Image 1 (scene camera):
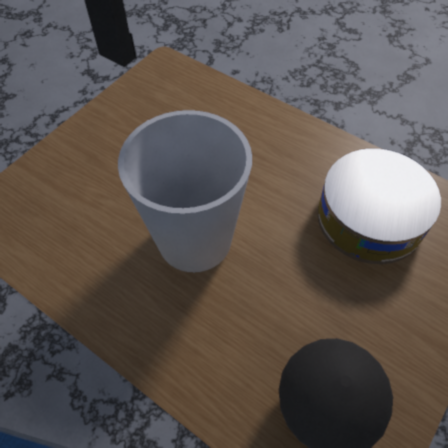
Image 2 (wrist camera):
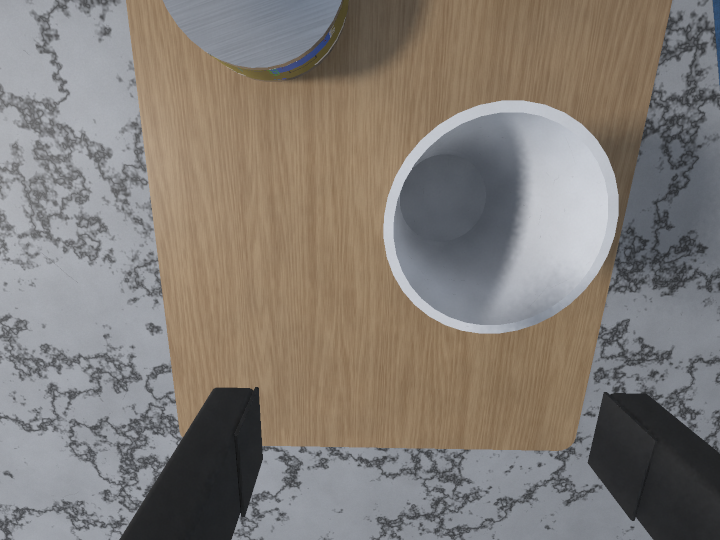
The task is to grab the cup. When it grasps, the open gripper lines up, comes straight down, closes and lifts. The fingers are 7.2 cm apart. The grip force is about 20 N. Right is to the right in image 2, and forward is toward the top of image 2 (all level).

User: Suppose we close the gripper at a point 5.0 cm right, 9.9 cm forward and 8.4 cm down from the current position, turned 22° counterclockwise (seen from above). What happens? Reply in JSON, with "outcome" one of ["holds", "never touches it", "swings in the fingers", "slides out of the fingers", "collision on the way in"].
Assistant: {"outcome": "never touches it"}
